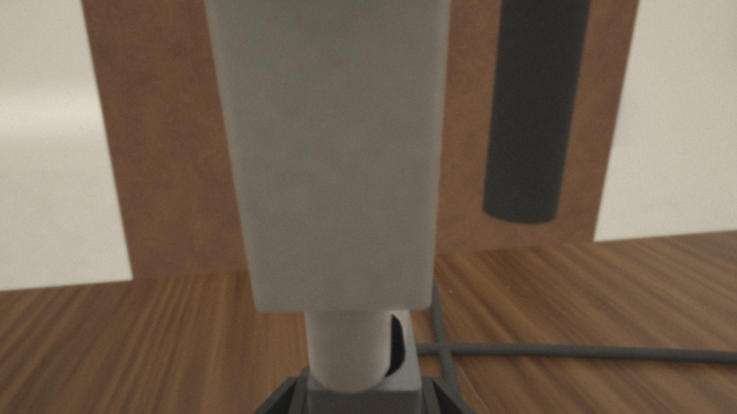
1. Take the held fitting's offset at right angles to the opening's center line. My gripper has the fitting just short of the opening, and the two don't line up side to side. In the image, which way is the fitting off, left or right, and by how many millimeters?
Left, 1.9 mm
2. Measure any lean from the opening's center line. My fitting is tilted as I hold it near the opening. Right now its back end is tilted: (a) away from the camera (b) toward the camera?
b
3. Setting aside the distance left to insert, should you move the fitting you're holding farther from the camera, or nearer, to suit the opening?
Farther
